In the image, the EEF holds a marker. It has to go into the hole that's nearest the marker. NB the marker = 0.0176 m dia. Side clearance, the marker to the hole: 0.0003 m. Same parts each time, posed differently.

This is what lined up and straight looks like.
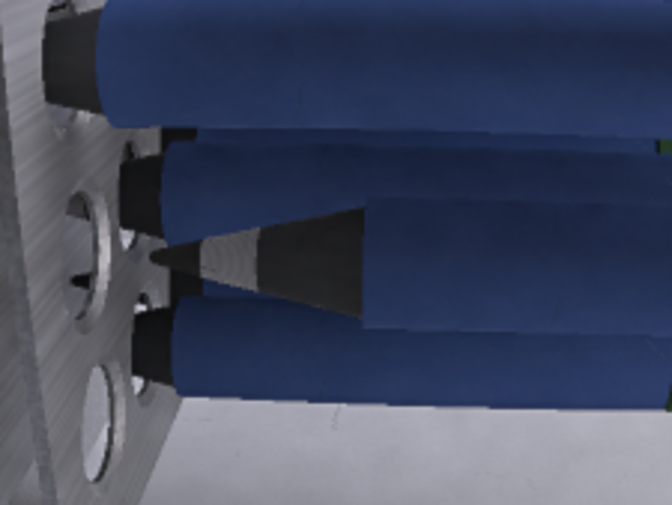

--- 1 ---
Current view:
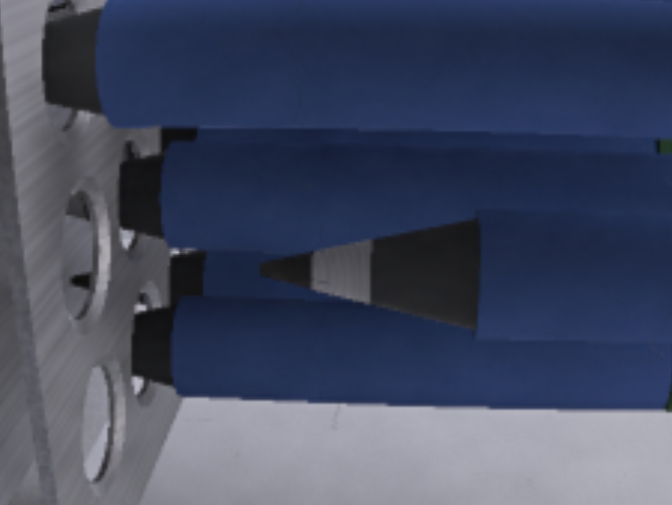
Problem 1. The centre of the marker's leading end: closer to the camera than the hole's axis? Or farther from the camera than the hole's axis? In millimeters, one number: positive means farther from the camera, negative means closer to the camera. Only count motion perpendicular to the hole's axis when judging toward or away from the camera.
+1.6
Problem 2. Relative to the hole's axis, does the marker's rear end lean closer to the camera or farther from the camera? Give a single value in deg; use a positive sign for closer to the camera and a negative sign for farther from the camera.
0
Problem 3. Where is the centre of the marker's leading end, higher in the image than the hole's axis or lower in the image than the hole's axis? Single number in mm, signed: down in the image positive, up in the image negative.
+1.3

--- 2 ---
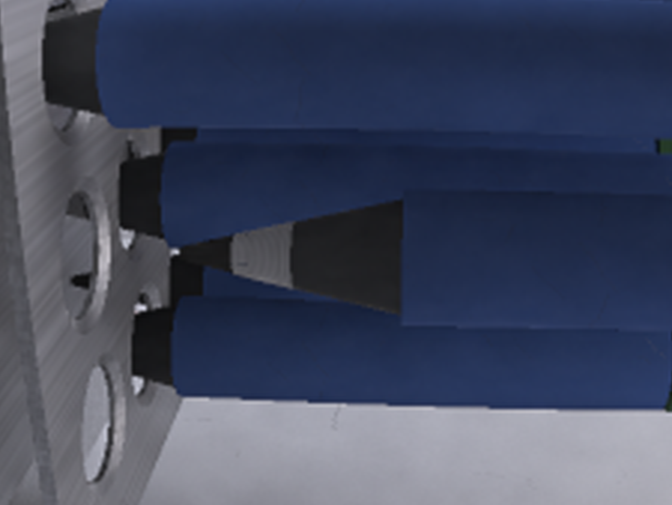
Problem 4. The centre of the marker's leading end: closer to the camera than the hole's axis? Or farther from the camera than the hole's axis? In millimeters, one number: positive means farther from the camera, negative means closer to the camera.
-4.2
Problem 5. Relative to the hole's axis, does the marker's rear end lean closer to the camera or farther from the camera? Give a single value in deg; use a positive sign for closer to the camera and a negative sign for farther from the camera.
+1
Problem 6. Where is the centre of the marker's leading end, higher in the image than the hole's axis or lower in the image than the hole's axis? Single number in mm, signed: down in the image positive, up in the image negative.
-0.6
